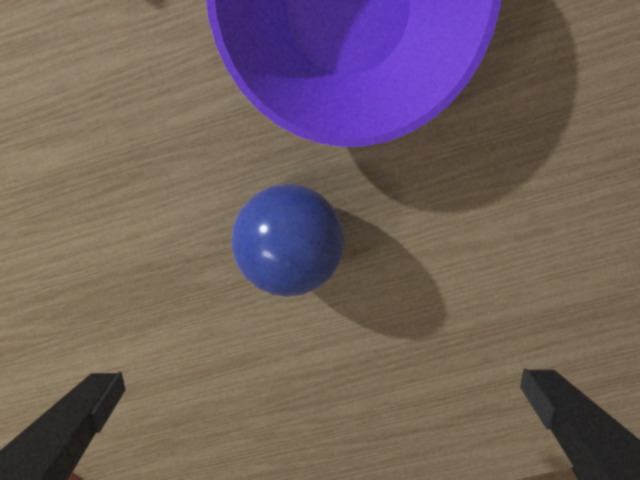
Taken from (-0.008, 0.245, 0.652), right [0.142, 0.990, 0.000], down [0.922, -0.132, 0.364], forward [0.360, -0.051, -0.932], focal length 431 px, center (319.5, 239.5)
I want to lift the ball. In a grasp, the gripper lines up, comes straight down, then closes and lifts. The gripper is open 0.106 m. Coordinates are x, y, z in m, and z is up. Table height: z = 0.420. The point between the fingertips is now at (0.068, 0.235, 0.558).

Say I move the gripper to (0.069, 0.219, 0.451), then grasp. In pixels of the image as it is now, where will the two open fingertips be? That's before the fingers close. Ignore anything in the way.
(183, 242) and (395, 240)

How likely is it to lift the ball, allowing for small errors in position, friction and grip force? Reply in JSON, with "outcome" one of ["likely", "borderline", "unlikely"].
{"outcome": "likely"}

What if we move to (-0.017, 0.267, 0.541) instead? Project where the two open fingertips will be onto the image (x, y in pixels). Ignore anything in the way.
(178, 18) and (638, 13)

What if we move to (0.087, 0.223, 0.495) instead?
(175, 320) and (426, 318)
